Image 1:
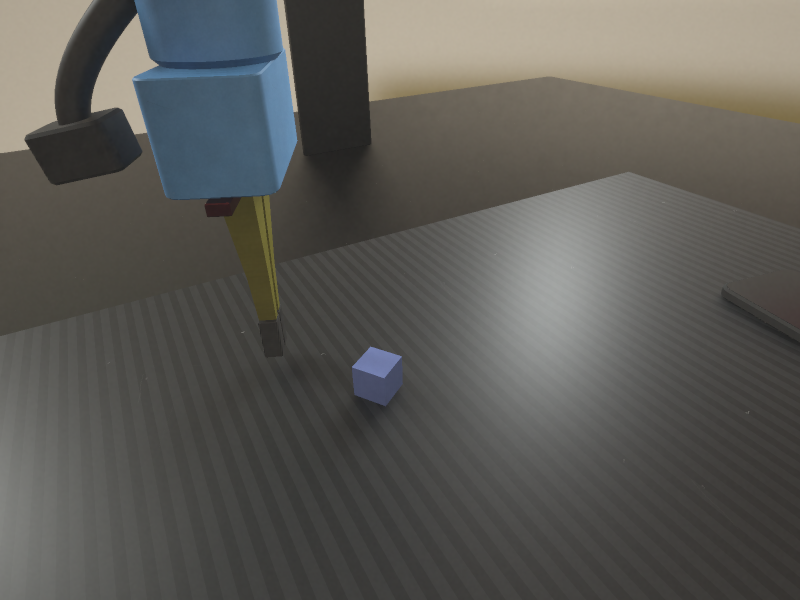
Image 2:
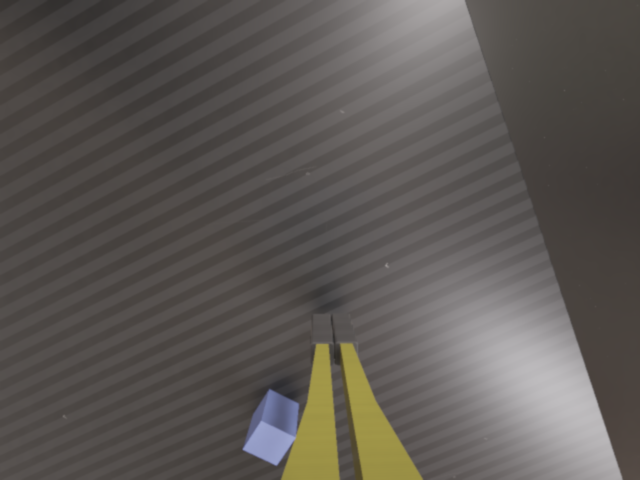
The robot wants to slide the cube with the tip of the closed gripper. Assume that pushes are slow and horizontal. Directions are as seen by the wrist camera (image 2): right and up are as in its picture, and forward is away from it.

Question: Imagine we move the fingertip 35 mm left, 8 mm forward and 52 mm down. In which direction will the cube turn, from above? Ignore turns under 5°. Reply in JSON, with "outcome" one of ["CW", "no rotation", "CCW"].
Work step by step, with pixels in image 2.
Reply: The push goes from (330, 323) to (268, 409).
In image 2, it goes mostly down.
The center of mass is at (272, 425).
The push's line passes left of the center of mass.
Pushing down, left of the center of mass, turns it counterclockwise.
Answer: {"outcome": "CCW"}
